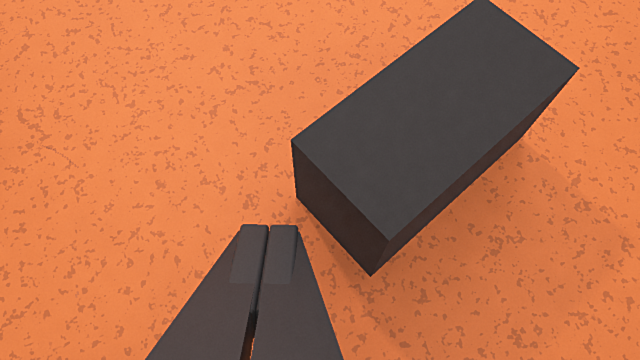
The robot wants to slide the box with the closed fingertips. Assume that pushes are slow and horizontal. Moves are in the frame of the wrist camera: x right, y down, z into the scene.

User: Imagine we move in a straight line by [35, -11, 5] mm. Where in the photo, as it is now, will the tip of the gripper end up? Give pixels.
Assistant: [399, 194]

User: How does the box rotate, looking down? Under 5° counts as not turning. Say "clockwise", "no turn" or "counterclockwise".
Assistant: counterclockwise
